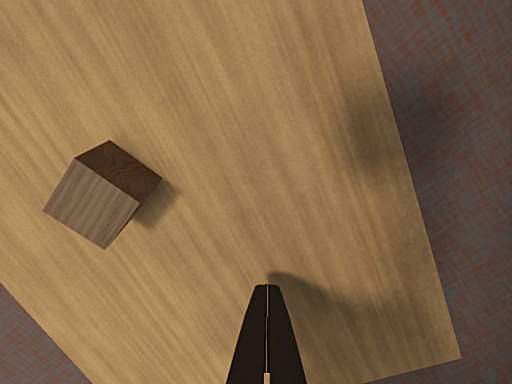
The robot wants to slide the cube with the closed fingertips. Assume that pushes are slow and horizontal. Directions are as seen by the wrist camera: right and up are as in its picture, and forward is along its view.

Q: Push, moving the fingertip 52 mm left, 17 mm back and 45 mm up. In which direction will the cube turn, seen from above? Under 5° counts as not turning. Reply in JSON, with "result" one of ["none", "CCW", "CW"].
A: {"result": "CCW"}

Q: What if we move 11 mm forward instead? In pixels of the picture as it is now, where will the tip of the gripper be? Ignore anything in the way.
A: [266, 280]

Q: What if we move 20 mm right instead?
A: [312, 287]

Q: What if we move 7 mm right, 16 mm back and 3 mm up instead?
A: [285, 291]

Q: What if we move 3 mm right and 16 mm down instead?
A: [275, 323]
